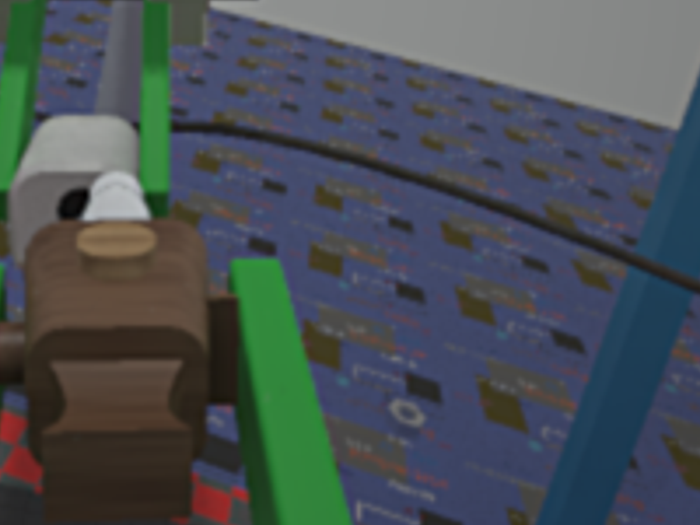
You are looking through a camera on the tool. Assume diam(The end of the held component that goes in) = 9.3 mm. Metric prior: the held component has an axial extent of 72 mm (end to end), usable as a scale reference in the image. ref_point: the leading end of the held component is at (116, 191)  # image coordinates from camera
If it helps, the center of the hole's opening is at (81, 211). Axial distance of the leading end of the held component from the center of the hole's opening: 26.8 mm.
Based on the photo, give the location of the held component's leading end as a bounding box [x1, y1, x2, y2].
[98, 174, 134, 208]
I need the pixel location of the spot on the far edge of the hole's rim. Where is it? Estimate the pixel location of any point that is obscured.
(77, 233)
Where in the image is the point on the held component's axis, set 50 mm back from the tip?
(116, 346)
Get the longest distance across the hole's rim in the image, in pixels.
47 px
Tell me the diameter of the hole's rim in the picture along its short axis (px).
44 px
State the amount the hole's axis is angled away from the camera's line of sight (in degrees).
24°
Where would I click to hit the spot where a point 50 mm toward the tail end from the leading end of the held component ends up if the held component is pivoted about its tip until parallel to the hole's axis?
(94, 346)
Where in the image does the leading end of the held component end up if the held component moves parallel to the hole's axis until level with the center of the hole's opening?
(123, 142)
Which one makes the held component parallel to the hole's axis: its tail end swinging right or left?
Left
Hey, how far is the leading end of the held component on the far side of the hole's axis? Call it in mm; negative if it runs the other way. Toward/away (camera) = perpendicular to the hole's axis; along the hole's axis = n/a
-17
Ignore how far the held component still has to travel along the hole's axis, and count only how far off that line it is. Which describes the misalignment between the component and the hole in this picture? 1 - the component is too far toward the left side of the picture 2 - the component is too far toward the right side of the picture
2
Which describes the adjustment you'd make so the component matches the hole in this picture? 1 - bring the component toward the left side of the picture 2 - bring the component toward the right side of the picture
1
